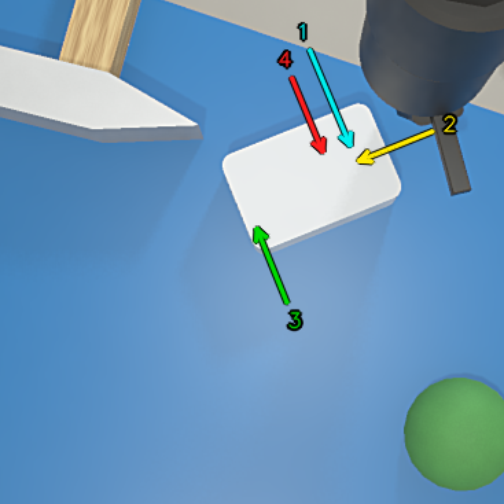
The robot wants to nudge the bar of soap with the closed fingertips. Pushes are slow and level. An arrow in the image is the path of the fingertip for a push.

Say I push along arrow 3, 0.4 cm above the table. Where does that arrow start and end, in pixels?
From (286, 302) to (257, 229)

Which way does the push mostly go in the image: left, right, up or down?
up

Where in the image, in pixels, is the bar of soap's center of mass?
(311, 180)

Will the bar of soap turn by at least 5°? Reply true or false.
true
